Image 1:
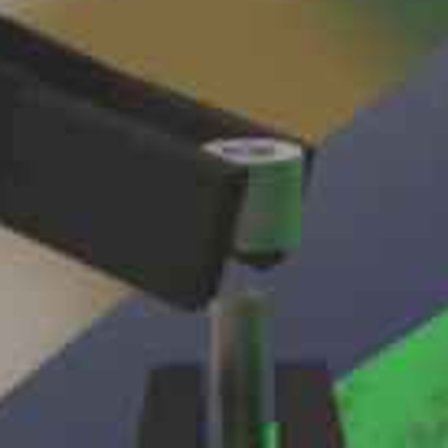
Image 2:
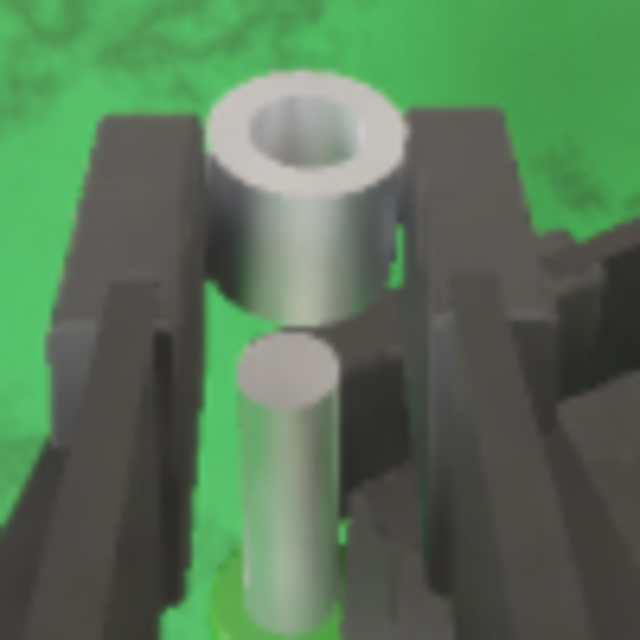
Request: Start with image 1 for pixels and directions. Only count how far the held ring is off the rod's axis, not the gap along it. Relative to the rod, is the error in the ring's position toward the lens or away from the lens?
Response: Toward the lens
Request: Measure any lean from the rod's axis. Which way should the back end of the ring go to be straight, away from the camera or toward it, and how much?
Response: Away from the camera, 3.8 degrees.
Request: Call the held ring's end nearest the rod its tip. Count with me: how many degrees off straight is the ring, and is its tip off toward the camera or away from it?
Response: 3.8 degrees, away from the camera.
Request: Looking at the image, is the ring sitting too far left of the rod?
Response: No
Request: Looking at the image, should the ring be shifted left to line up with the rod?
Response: Yes
